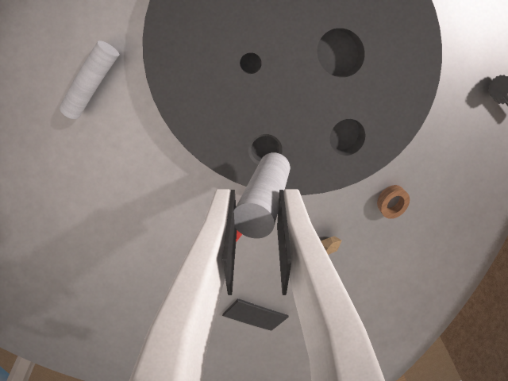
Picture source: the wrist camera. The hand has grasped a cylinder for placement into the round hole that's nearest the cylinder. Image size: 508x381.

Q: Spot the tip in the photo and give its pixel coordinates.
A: (274, 167)
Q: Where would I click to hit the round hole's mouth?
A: (265, 150)
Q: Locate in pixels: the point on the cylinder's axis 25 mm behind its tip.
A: (265, 189)
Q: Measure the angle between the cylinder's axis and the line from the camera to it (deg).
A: 26
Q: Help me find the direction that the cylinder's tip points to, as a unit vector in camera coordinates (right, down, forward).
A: [0.22, -0.47, 0.85]
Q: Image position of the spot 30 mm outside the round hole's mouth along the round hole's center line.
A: (269, 171)
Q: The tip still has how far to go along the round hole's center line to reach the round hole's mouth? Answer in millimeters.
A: 18.3 mm
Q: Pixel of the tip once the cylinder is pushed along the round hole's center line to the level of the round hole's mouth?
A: (271, 155)
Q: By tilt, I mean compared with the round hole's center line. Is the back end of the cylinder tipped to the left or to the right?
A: left
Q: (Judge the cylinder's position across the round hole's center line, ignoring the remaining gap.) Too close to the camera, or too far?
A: Too far.
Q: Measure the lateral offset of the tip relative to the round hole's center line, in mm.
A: 4.8
